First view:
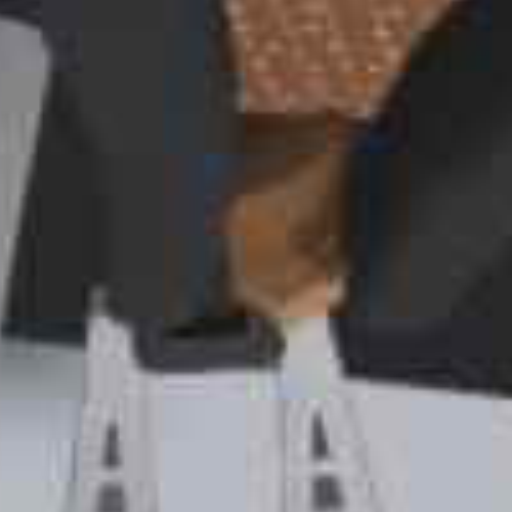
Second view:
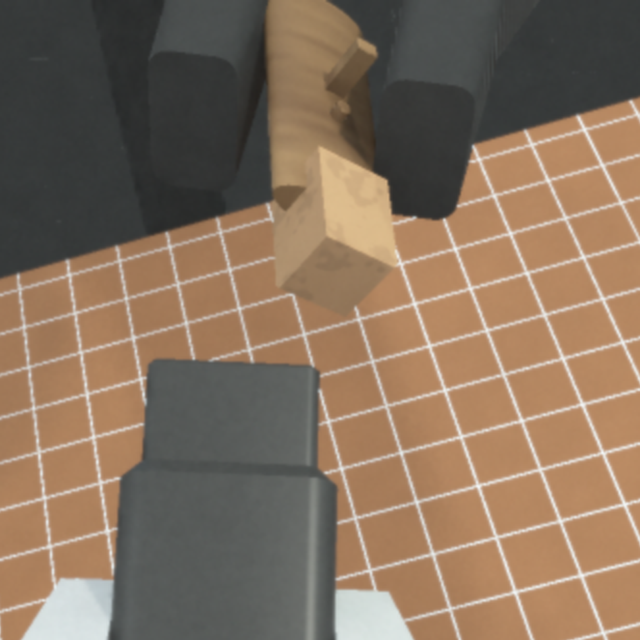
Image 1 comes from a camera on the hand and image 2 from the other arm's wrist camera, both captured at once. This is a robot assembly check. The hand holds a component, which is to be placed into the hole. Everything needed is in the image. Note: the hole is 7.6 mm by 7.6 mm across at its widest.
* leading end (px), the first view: x=293, y=286
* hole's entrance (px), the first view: x=205, y=297
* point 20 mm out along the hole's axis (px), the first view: x=205, y=299
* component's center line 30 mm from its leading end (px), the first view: x=282, y=172
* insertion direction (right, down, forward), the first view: [0.14, 0.06, 0.99]
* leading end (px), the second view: x=336, y=278
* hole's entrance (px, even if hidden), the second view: x=232, y=392
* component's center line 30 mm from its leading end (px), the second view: x=315, y=42
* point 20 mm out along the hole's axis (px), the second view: x=242, y=166
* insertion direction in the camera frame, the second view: [-0.04, 0.97, -0.25]
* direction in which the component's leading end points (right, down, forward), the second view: [0.02, 0.85, -0.53]
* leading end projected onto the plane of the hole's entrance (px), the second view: x=334, y=399
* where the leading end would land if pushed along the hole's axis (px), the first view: x=287, y=286
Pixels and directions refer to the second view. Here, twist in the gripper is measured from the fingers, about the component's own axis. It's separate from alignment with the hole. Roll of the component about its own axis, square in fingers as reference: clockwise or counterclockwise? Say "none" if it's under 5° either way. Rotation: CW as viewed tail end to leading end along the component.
counterclockwise
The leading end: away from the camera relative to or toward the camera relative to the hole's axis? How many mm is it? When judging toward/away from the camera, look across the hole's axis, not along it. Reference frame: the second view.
away, 1 mm
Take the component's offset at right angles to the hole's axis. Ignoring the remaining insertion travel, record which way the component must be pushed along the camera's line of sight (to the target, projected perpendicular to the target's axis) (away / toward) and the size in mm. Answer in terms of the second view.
Toward, 1 mm
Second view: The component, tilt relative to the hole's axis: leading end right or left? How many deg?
right, 4°
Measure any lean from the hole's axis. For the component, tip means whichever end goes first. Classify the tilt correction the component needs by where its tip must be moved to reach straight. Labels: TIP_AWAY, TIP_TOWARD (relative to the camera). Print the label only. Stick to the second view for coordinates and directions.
TIP_AWAY
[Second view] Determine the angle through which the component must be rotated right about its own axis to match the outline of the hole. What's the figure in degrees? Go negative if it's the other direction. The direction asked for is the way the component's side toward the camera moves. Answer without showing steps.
-31
